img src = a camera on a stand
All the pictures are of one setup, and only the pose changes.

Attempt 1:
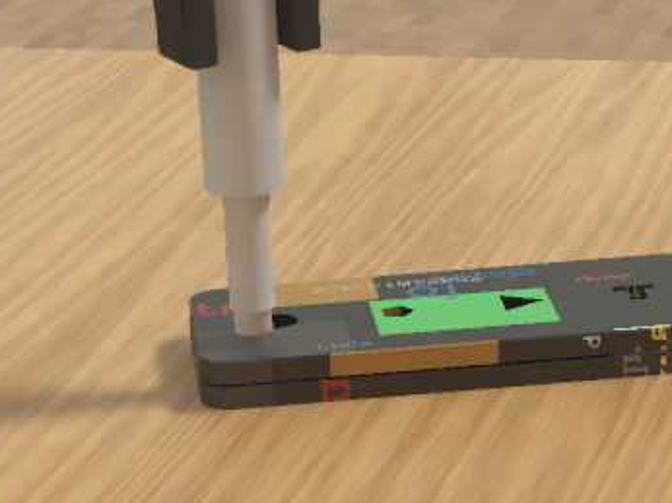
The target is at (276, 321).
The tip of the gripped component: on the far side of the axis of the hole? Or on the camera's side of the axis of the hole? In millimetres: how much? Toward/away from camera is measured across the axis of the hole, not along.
camera's side, 11.1 mm
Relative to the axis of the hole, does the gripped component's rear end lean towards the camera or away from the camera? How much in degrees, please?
0°
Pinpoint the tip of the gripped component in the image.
(253, 329)
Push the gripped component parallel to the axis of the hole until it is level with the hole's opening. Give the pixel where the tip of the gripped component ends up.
(254, 339)

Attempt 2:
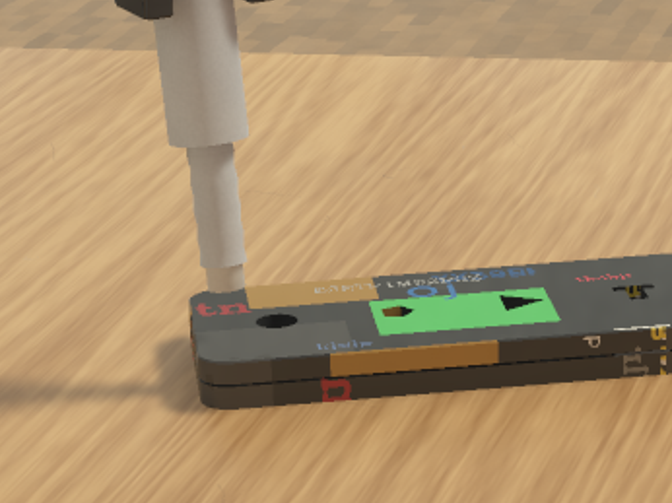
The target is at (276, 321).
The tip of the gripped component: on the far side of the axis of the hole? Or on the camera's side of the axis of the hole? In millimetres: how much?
camera's side, 8.0 mm
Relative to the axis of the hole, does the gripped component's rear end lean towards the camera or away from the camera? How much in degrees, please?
away, 7°
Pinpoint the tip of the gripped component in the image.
(226, 288)
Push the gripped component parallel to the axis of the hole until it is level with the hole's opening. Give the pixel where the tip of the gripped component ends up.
(229, 336)

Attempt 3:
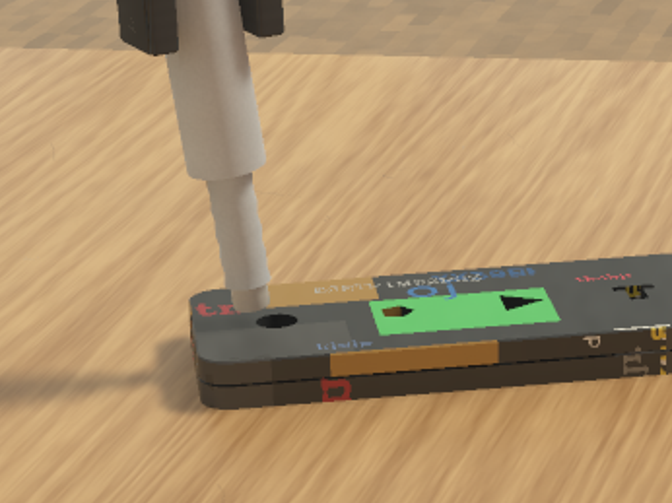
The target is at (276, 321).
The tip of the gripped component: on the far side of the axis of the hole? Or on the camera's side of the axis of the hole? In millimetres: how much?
far side, 0.2 mm
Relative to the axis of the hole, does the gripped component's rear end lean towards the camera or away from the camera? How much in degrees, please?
towards, 2°
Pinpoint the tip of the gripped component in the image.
(252, 305)
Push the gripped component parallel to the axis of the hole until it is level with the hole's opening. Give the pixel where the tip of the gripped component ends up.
(253, 322)

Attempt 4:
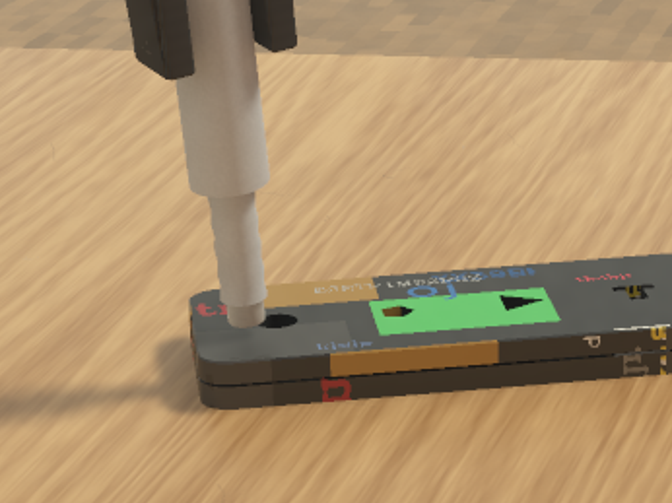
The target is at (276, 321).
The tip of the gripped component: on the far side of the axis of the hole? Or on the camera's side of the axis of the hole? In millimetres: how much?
camera's side, 6.8 mm
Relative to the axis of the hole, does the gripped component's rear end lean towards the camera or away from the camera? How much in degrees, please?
towards, 5°
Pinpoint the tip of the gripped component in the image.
(246, 320)
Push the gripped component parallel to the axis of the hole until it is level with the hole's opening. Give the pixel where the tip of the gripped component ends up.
(247, 333)

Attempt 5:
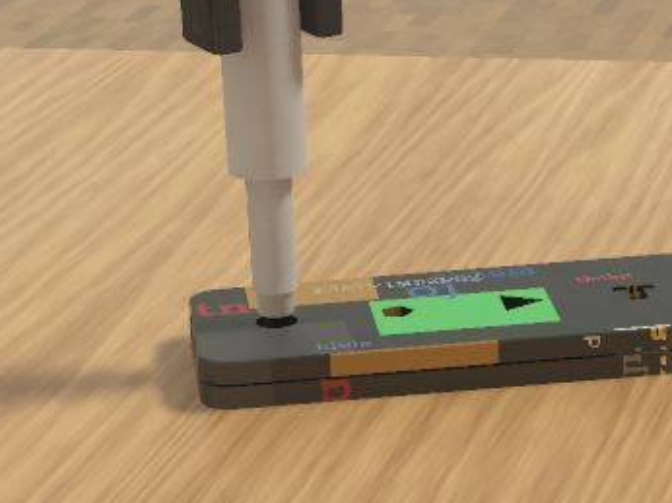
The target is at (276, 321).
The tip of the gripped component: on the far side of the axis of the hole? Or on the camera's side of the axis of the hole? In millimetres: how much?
0.0 mm
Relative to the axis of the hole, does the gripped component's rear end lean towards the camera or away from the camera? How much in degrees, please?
0°
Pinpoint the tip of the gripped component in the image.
(276, 311)
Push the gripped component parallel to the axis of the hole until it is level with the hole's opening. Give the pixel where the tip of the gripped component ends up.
(276, 321)
